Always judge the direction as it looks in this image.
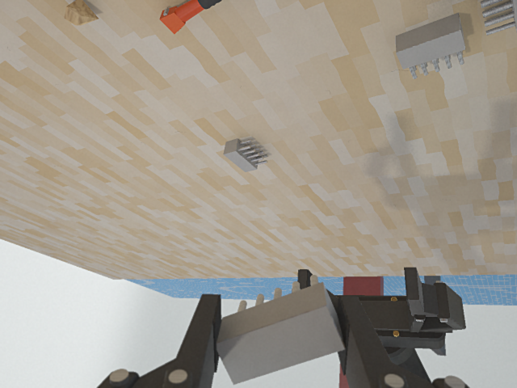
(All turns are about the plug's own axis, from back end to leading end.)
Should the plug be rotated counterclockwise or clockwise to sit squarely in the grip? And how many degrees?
clockwise, 24°

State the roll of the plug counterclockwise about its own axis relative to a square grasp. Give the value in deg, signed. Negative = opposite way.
+24
